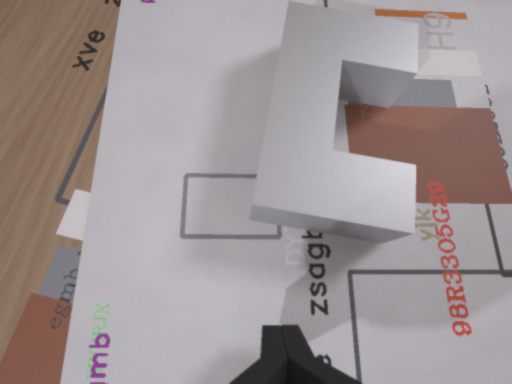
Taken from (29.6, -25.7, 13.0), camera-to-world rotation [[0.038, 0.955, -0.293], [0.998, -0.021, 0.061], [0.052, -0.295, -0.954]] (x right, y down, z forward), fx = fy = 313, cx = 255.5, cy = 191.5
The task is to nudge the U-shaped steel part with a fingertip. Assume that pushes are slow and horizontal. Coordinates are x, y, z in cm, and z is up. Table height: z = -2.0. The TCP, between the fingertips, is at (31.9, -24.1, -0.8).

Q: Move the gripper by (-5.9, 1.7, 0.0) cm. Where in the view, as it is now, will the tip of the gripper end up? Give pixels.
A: (308, 203)

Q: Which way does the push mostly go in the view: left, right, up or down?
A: up

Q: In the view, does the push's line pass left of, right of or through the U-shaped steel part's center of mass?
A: Through it

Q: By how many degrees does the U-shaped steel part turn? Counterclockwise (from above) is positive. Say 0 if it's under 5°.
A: 0
